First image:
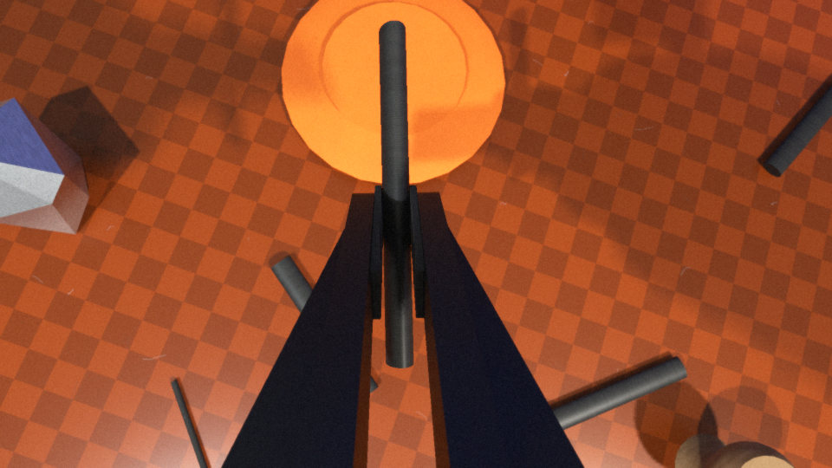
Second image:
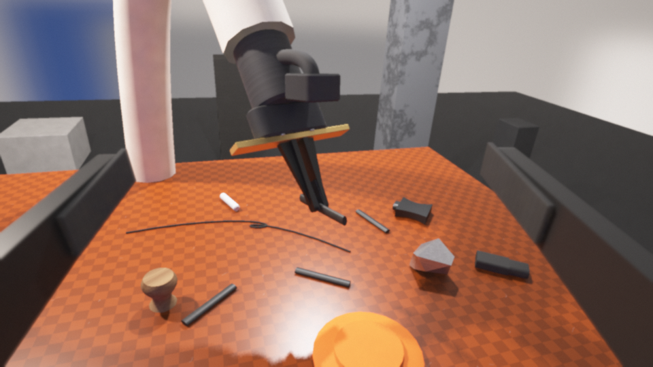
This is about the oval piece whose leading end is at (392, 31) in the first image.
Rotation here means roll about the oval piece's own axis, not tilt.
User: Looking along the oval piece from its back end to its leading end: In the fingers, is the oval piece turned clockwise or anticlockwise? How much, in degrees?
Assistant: 8° clockwise
